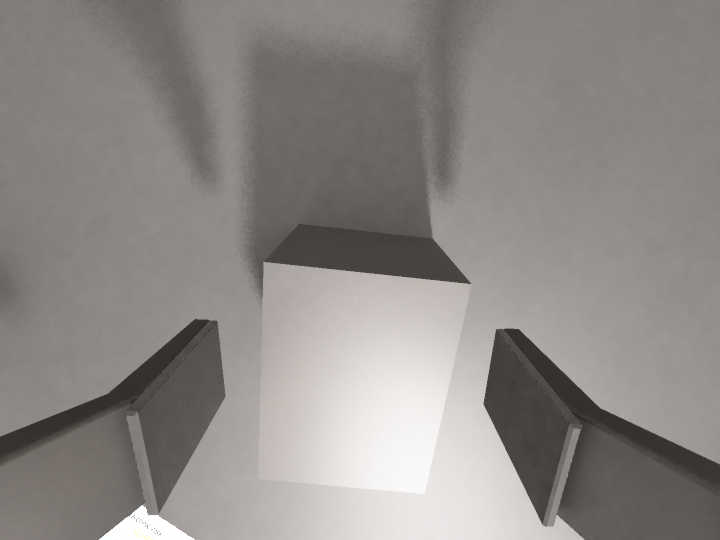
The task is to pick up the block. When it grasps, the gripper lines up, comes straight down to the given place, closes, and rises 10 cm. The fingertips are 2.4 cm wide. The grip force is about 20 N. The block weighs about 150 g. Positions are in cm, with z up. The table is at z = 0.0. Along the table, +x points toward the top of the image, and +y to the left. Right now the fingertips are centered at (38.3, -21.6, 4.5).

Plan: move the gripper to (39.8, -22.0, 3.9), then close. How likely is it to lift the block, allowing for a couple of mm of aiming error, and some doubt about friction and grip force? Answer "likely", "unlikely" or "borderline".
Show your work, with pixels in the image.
Open fingertips: (239, 296) and (501, 303)
Their height above the table: 3.9 cm
Way in: clear.
The fingers overlap it by 1.0 cm from their tips.
Width at the pads: 5.1 cm
Once gripped, the pads press on it head-on.
Weight: about 150 g
Center of mass: (355, 345), 2.4 cm horizontally from the middle of where it's gripped
The pads can hold that.
Answer: likely
